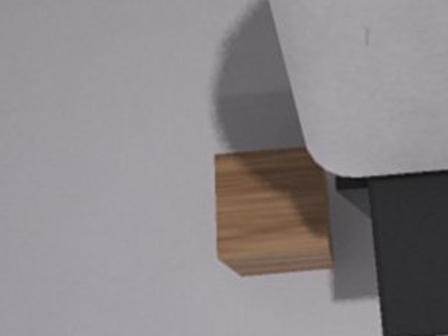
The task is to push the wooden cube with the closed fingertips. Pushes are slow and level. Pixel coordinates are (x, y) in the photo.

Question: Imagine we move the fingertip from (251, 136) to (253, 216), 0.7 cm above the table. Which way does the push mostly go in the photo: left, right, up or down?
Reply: down

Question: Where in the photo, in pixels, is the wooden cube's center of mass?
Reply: (278, 215)

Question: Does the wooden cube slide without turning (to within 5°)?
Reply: No
